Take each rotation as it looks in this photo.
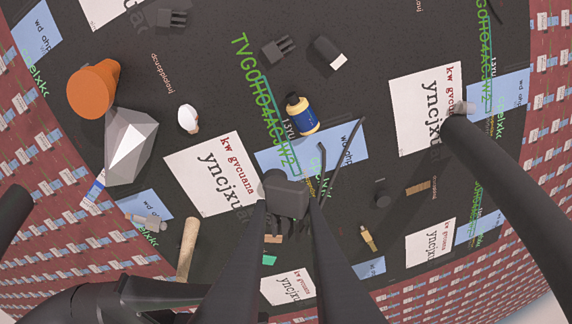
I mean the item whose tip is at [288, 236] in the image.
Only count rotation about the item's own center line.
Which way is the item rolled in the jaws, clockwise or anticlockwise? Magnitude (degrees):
clockwise, 24.3°
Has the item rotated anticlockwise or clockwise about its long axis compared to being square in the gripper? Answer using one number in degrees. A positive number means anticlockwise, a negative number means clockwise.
-24.3
